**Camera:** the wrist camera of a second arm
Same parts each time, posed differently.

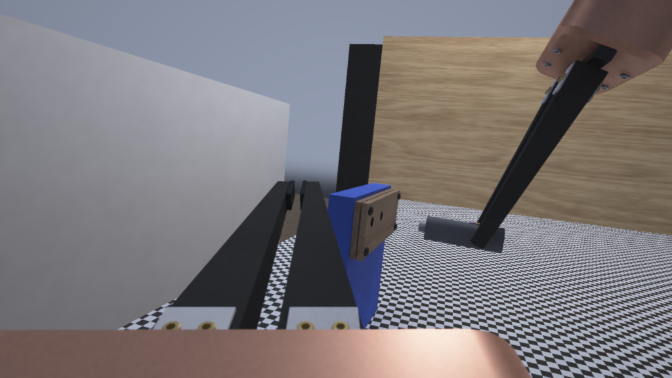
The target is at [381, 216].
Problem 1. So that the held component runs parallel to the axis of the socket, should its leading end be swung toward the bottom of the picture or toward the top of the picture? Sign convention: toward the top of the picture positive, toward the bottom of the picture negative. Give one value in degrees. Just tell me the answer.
-0.4
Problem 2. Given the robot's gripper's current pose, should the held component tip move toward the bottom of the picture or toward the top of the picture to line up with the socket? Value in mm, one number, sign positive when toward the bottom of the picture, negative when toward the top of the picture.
-3.1
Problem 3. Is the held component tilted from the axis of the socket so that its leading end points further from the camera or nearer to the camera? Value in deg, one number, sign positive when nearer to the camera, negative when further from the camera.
0.6
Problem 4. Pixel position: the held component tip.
[419, 226]
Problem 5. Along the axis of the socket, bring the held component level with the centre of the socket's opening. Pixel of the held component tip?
[380, 219]
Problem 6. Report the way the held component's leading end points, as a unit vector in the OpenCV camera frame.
[-0.93, -0.14, 0.33]

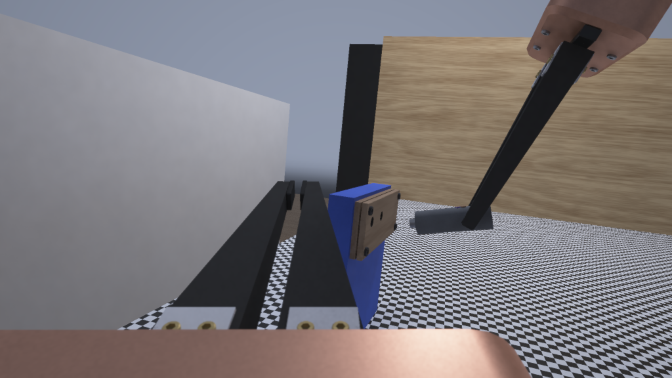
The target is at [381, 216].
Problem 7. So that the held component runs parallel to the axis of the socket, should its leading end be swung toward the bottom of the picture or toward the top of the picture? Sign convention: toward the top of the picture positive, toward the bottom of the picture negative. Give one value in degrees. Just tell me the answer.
14.2
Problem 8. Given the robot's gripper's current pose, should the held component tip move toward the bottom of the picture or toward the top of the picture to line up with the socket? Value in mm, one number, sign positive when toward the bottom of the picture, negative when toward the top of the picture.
-2.0
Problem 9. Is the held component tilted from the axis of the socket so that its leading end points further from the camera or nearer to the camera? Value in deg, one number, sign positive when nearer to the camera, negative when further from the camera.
-2.9
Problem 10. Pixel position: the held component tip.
[410, 223]
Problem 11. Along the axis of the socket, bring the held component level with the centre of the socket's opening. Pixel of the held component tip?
[381, 218]
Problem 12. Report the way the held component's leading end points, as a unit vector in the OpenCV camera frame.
[-0.92, 0.12, 0.37]

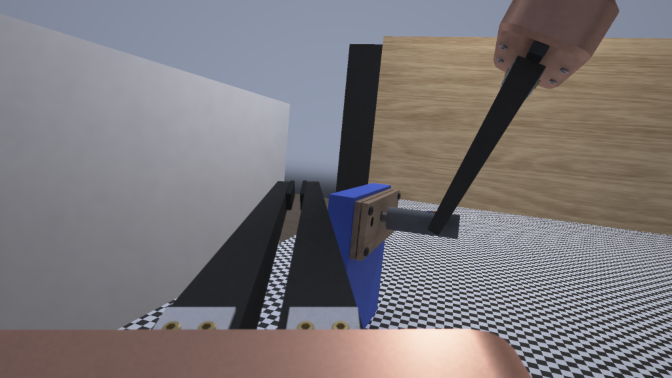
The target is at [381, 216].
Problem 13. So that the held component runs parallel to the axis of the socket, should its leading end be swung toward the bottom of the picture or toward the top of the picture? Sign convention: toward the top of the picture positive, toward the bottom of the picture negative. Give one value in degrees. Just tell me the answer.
2.0
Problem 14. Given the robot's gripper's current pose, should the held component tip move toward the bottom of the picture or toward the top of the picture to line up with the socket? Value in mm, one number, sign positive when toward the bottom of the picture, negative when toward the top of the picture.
-0.9
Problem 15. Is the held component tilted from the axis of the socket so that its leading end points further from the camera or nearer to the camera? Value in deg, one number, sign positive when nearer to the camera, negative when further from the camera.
0.2
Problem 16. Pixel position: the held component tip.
[381, 217]
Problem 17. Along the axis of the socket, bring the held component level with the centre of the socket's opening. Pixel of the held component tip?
[381, 217]
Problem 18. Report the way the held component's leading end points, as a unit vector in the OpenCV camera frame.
[-0.94, -0.10, 0.34]

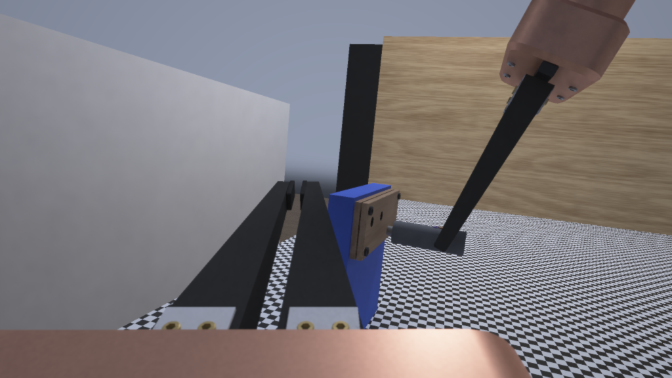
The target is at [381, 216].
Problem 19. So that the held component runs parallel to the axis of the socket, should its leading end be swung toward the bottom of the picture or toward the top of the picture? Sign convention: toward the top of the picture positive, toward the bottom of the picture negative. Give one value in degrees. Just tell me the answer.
0.0
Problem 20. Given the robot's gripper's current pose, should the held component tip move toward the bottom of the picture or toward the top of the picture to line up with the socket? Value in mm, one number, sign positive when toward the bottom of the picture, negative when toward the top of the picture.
-10.2
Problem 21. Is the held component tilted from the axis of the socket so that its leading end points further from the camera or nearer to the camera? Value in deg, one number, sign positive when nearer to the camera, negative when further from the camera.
0.0
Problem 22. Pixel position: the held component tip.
[387, 230]
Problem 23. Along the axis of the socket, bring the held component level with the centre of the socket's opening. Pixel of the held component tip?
[379, 229]
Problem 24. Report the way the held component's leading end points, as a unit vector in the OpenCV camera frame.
[-0.93, -0.13, 0.34]

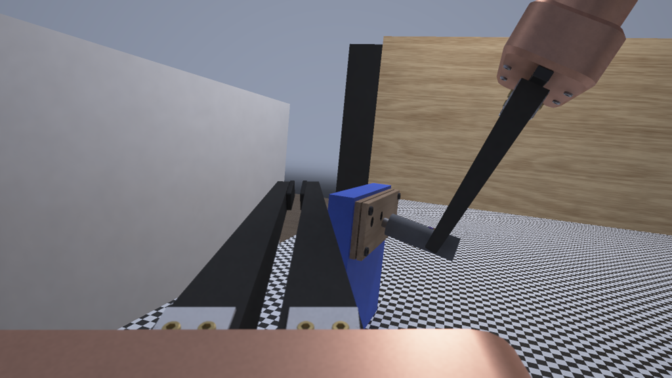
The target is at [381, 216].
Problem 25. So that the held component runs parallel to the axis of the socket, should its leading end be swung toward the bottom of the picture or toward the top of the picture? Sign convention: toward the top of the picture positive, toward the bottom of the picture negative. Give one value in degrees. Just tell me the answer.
-11.1
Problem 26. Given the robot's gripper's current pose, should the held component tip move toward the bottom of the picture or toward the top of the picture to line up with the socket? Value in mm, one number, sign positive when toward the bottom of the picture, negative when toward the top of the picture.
-4.4
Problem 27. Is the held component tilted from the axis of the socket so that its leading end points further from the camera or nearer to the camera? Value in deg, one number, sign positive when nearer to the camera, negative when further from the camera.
-1.0
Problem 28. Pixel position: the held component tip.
[383, 222]
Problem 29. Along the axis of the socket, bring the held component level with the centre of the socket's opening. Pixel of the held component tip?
[380, 221]
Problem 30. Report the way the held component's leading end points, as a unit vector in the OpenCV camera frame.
[-0.87, -0.32, 0.36]

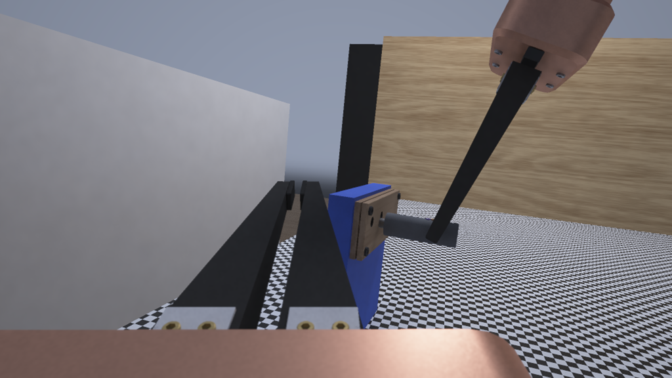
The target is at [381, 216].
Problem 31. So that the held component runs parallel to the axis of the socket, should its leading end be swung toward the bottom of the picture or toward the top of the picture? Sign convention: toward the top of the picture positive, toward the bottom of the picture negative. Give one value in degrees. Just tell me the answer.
0.0
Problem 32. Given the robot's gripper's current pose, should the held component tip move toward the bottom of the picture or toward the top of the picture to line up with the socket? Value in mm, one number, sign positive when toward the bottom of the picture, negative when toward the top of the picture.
-5.3
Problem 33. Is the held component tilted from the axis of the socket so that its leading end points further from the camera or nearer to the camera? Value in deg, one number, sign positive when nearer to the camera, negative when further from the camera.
0.0
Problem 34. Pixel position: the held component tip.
[379, 222]
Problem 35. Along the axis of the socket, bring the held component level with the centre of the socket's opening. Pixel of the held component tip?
[379, 222]
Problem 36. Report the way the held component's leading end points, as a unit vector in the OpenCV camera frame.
[-0.93, -0.13, 0.34]
